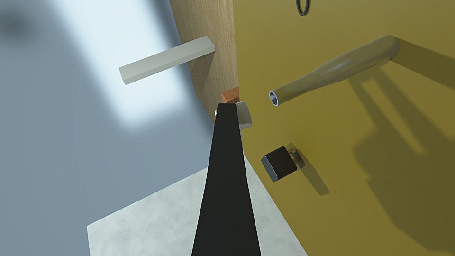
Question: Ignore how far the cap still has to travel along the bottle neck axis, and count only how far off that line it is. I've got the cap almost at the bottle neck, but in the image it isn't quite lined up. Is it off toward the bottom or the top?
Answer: bottom
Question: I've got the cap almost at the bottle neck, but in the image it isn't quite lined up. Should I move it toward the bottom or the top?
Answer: top
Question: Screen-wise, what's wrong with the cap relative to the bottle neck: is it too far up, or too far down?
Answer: It's too far down on the screen.
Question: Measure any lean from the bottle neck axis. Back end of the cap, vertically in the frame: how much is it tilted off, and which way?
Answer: 5°, up
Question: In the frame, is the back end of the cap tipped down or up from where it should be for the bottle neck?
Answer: up
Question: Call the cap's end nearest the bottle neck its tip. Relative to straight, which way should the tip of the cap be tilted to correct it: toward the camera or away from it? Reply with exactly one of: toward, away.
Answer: away
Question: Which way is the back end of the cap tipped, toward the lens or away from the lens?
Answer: Away from the lens
